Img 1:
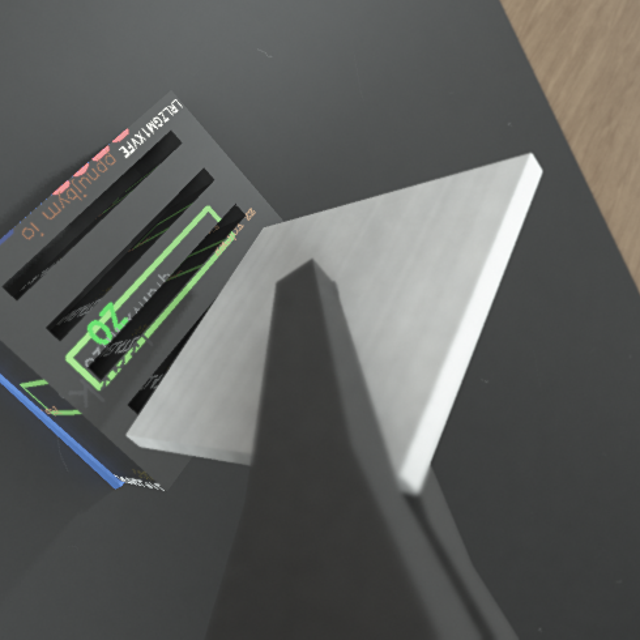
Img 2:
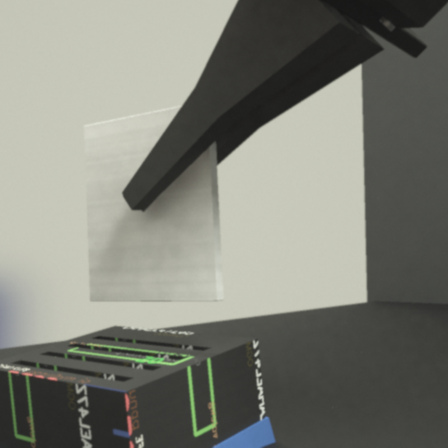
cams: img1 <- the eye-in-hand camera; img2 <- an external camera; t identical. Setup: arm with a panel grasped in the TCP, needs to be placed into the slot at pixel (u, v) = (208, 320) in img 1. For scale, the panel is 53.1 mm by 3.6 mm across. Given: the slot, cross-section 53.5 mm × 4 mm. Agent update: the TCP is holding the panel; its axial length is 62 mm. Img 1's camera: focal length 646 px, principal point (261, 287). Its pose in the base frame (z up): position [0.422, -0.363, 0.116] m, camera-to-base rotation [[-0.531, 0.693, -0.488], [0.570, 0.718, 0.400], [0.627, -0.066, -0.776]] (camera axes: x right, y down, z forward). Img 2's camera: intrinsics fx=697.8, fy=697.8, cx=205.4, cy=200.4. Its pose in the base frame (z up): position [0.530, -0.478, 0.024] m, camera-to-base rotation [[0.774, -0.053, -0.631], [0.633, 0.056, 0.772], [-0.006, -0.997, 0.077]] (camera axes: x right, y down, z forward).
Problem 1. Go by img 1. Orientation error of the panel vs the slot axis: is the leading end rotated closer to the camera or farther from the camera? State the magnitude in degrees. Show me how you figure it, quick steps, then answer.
Leading end at (206, 326)
50 mm back along its center line: (409, 305)
If it were straight, that would be at (381, 284)
The difference has a component of 23.9 px farther from the camera
At about 5.15 px/mm, that's 23.9 / 5.15 = 4.6 mm
Its rear end leans asin(4.6 / 50) = 5° that way, so its leading end points closer to the camera
Answer: closer, 5 degrees
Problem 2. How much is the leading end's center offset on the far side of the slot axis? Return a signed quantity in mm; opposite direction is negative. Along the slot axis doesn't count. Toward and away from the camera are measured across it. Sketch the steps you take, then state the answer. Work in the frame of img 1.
Img 1: leading end at (206, 326), slot at (208, 320)
Img 2: leading end at (152, 300), slot at (147, 342)
Let g be the gap along the axis, d the offset away from img 1's camera, and s the offset downward in img 1
s ≈ 1.4 mm
In img 1 it looks -0.6 mm out along the axis: 0.49 g + 0.87 d - 0.01 s = -0.6
In img 2 it looks 13.1 mm out along the axis: 0.98 g + 0.21 d + 0.04 s = 13.1
Solving: g = 15.3 mm, d = -9.3 mm
Answer: -9.3
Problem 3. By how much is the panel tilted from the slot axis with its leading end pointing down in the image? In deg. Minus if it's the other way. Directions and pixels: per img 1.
-4
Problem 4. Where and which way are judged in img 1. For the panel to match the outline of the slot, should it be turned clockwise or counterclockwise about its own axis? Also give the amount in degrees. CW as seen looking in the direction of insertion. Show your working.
Across its leading end, its midline runs from (132, 440) to (268, 233)
Matched to the slot, that would run from (123, 432) to (274, 241)
So it's rolled about 5° counterclockwise
Answer: clockwise, 5 degrees
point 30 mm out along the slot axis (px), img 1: (283, 300)
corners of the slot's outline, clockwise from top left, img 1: (265, 237), (275, 249), (140, 417), (127, 404)
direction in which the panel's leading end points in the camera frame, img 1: [-0.63, 0.11, 0.77]
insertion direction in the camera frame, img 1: [-0.54, 0.17, 0.82]
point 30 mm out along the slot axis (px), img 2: (138, 255)
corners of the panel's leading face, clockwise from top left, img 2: (90, 301), (97, 300), (223, 300), (217, 301)
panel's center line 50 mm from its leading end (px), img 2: (146, 149)
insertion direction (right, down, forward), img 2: [0.10, 0.99, 0.03]
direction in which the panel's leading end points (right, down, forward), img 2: [0.05, 1.00, -0.08]
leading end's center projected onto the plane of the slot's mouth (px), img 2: (157, 347)
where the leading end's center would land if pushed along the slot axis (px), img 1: (173, 335)
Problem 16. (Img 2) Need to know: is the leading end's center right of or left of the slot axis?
right
